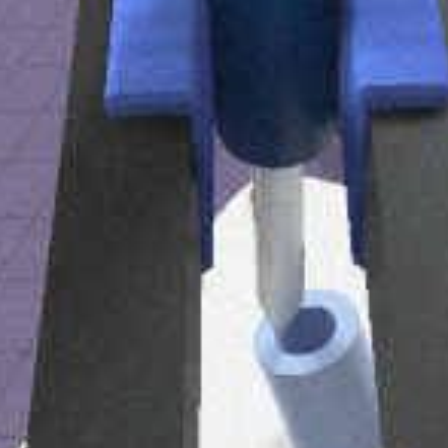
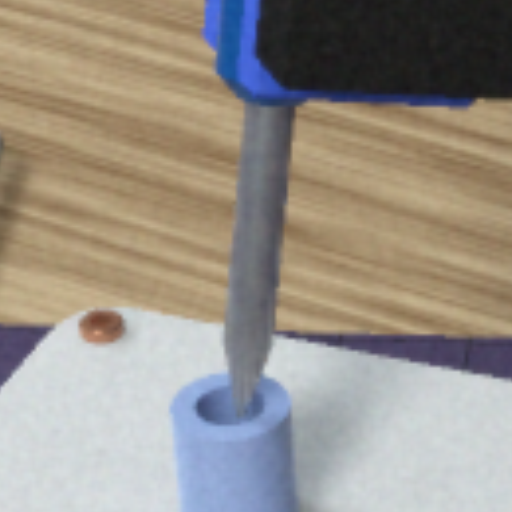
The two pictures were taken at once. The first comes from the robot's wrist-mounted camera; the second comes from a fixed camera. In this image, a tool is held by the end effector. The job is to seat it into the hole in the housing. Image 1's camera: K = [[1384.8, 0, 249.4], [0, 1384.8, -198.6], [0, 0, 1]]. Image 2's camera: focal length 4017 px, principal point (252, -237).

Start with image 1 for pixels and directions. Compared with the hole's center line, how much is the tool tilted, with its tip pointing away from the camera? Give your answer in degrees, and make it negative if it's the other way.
16

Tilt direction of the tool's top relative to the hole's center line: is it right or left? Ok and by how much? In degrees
12 degrees right
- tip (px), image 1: (281, 337)
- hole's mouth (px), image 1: (305, 330)
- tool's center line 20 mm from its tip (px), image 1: (278, 193)
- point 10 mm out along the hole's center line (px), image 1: (273, 246)
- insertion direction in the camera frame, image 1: [0.30, 0.88, 0.37]
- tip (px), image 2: (240, 416)
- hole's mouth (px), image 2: (230, 405)
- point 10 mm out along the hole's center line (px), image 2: (221, 303)
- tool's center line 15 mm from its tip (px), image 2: (257, 239)
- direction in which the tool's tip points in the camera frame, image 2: [-0.09, 0.99, 0.13]
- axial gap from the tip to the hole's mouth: 0.3 mm
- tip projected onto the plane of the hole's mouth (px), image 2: (241, 419)
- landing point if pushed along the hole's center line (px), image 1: (282, 339)

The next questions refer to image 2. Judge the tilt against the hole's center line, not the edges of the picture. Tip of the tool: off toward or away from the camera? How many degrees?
Toward, 17°

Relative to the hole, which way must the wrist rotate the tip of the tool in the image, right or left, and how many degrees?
Right, 10 degrees

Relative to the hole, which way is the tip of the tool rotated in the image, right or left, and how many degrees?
Left, 10 degrees

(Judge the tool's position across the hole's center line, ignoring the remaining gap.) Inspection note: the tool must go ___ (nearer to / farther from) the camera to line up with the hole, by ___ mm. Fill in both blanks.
Farther from, 2.1 mm

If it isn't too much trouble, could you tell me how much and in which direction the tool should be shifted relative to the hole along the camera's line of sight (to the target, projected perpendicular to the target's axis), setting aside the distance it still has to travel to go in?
2.1 mm away from the camera
